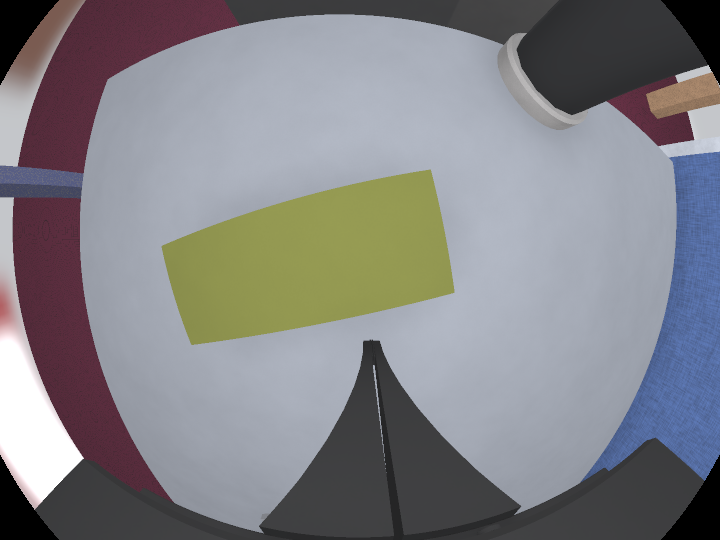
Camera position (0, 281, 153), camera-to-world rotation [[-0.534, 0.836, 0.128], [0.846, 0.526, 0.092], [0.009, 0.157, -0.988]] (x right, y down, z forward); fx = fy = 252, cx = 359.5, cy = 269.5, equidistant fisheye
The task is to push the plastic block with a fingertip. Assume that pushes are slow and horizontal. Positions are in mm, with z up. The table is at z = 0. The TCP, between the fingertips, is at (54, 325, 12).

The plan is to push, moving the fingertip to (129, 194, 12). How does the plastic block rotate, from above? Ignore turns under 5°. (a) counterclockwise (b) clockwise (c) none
c
